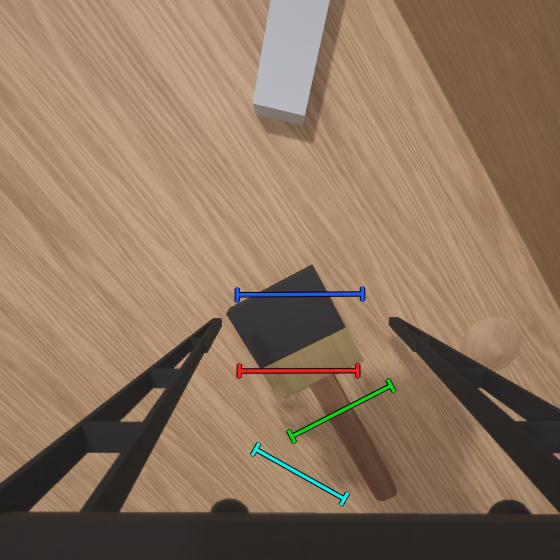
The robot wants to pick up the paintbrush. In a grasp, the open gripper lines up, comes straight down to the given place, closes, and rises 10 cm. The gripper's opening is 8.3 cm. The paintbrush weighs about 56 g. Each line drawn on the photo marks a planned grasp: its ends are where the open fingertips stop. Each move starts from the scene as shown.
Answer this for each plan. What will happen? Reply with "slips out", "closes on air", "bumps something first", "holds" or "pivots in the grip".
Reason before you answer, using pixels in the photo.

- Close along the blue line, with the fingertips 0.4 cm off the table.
Open fingertips: [237, 294] and [362, 293]
Way in: clear.
The fingers overlap it by 0.8 cm from their tips.
They meet a corner or a slope.
That's too steep for friction to hold.
Answer: slips out

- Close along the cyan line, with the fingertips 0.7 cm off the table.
Open fingertips: [255, 449] and [344, 498]
Way in: clear.
Between the pads: nothing. They close 2.4 cm to the side of it.
Answer: closes on air
